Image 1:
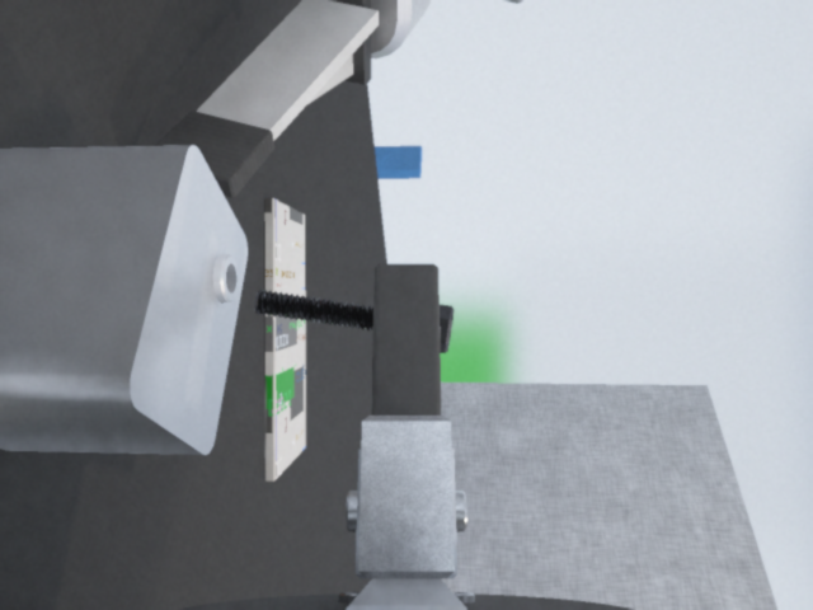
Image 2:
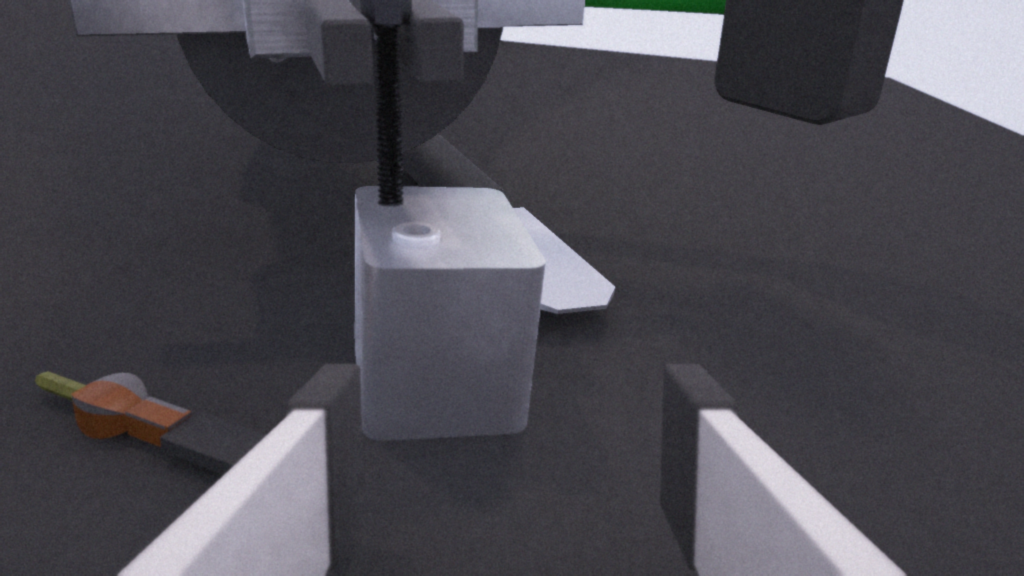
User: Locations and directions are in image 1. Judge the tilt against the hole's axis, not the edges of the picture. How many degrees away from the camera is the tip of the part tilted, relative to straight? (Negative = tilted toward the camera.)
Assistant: 1.9°
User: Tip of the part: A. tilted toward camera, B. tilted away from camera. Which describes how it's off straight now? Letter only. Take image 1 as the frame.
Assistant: B
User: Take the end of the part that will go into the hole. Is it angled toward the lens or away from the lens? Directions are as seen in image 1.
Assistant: Away from the lens
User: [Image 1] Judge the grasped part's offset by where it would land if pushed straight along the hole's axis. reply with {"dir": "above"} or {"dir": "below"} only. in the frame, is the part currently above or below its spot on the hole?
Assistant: {"dir": "below"}
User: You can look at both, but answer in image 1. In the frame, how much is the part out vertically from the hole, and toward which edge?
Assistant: 4.4 mm, toward the bottom edge
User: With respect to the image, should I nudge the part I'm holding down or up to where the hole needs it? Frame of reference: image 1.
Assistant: up
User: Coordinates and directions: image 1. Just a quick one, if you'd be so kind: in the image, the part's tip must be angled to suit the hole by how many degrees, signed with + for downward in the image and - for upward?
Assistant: +8.1°
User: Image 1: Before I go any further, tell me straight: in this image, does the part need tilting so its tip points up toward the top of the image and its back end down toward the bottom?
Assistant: No
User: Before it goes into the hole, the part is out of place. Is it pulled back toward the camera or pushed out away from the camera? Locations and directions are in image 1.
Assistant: Pushed out
